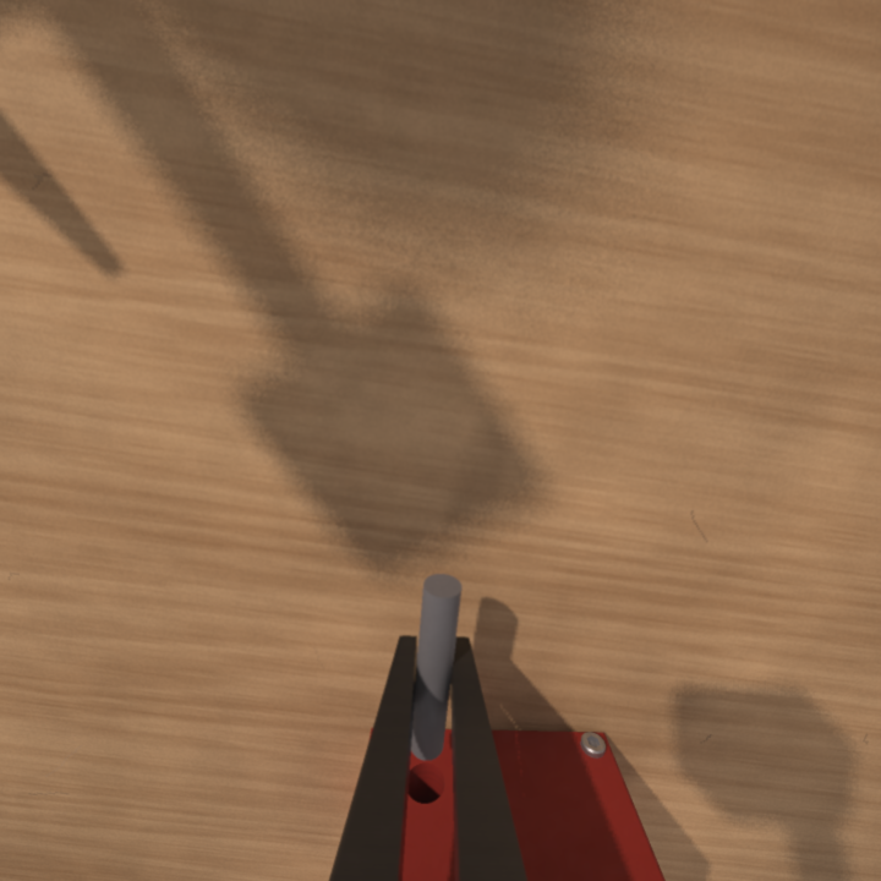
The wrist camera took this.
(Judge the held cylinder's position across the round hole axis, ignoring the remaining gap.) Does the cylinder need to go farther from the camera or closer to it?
Farther from the camera, by 0.7 mm.
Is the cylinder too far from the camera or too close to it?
Too close to the camera, by 0.7 mm.
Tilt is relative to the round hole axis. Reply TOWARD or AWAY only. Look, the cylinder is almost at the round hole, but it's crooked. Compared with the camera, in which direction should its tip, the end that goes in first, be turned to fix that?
TOWARD
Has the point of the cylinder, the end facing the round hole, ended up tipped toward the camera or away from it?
Away from it
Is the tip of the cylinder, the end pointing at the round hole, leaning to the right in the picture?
No
